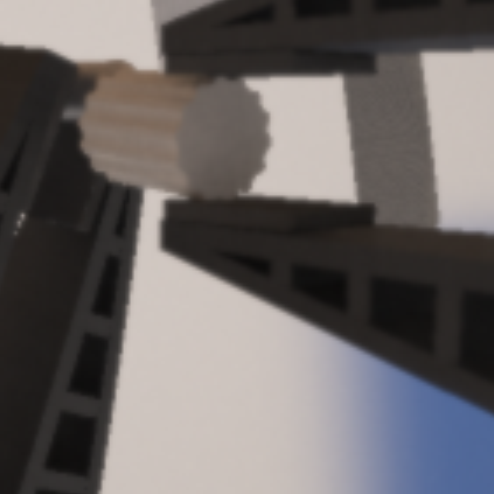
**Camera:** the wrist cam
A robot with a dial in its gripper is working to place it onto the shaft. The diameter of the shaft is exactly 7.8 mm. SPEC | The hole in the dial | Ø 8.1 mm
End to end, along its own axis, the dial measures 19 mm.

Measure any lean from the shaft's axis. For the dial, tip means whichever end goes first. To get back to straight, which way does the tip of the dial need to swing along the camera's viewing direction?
Toward the camera
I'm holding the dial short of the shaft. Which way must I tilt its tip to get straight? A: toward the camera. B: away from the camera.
A
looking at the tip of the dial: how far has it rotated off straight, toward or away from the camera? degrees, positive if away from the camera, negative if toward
+3.7°
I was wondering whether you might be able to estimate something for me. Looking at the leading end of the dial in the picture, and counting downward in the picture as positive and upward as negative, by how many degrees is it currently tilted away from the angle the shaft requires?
-4.1°
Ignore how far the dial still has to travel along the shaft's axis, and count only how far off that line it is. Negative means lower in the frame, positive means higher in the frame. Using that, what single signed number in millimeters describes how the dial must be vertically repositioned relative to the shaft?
+4 mm
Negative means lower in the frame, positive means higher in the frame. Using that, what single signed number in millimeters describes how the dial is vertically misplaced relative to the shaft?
-4 mm
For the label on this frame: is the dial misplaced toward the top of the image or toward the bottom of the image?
Bottom
